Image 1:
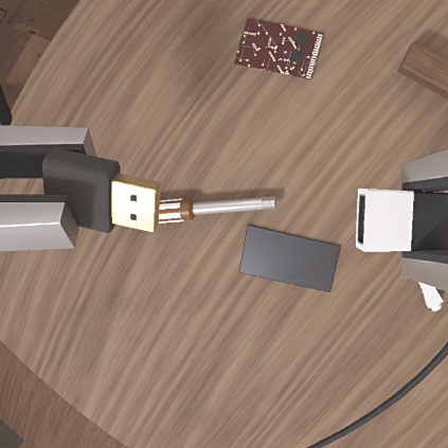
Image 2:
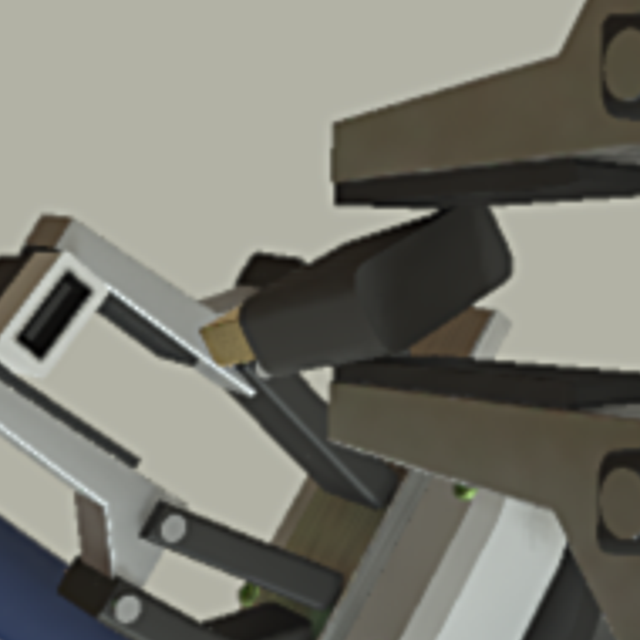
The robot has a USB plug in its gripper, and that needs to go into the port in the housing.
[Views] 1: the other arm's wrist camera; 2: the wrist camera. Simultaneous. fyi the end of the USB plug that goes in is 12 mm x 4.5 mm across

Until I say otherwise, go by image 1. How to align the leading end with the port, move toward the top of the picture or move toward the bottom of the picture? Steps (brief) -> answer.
Leading end at [157, 207], port at [361, 219]
Gap along the axis ≈ 53.4 mm
Pushed straight in, it lands at [364, 211]
Its miss has a component of 7.5 px toward the top of the picture
Scale that way ≈ 3.76 px/mm
Offset = 7.5 / 3.76 = 2.0 mm
Answer: down
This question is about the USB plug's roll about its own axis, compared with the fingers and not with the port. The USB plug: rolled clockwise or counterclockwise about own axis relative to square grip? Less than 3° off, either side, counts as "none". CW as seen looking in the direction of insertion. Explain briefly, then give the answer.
Across its leading end, its midline runs from [156, 228] to [158, 185]
Square in the fingers, that would run from [159, 221] to [155, 192]
So it's rolled about 25° counterclockwise
Answer: counterclockwise
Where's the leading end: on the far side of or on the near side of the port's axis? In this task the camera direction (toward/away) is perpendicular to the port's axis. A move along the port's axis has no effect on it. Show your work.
Image 1: leading end at [157, 207], port at [361, 219]
Image 2: leading end at [249, 324], port at [54, 314]
Let g be the gap along the axis, d the offset away from image 1's camera, and s the offset downward in image 1
s ≈ -2.0 mm
In image 1 it looks 50.4 mm out along the axis: 0.96 g + 0.29 d = 50.4
In image 2 it looks 20.4 mm out along the axis: 0.33 g - 0.82 d - 0.46 s = 20.4
Solving: g = 53.2 mm, d = -2.3 mm
Answer: near side
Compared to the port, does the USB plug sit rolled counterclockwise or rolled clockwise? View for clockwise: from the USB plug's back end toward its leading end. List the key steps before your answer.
Across its leading end, its midline runs from [156, 228] to [158, 185]
Matched to the port, that would run from [153, 231] to [161, 183]
So it's rolled about 26° clockwise
Answer: clockwise
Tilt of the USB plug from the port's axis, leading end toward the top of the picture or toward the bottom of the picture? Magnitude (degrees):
10° down
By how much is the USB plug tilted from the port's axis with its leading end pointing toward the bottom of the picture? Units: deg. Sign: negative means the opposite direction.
10
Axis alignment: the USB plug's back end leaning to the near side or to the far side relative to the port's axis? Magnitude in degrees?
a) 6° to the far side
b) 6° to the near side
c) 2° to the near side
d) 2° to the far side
d
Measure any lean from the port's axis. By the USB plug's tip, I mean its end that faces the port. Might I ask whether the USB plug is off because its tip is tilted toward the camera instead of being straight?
Yes
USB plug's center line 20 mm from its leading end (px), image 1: [87, 192]
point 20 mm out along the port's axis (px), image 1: [287, 218]
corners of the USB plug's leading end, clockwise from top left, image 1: [161, 181], [158, 223], [154, 233], [156, 190]
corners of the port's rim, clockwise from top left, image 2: [67, 268], [93, 291], [41, 362], [13, 339]
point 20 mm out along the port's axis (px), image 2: [106, 319]
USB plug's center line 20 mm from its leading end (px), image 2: [361, 294]
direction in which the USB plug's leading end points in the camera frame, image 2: [-0.60, 0.18, 0.78]
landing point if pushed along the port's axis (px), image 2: [74, 311]
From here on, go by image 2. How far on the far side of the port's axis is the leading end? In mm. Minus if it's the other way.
2.9
